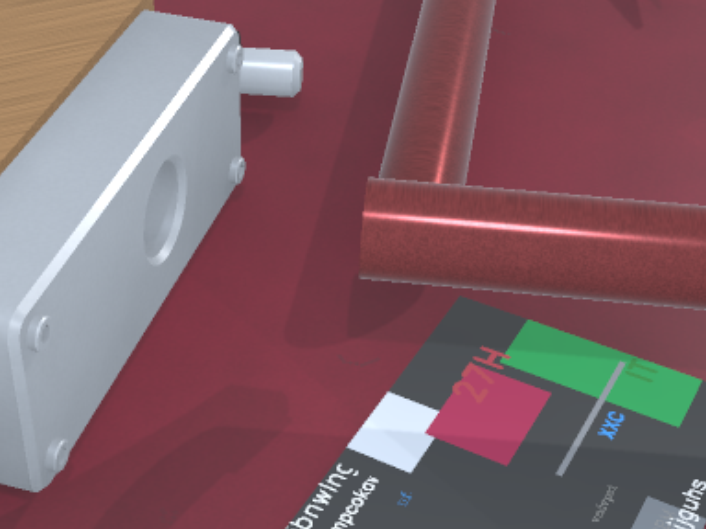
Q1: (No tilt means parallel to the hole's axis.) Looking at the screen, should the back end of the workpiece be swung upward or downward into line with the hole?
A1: downward
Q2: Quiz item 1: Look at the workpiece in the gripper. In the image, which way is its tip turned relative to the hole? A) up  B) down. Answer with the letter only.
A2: B
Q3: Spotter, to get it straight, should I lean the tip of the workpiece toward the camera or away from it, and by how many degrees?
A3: Away from the camera, 9°
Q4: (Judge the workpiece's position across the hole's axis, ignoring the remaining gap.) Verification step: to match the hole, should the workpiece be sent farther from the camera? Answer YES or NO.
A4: YES
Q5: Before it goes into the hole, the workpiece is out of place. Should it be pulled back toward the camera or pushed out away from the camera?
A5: Pushed out
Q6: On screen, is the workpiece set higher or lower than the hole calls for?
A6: higher
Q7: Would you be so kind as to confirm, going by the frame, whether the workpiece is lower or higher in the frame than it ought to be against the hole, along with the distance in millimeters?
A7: Higher, 3.6 mm
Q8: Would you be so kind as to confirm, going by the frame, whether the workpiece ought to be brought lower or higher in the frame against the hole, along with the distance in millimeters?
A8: Lower, 3.6 mm
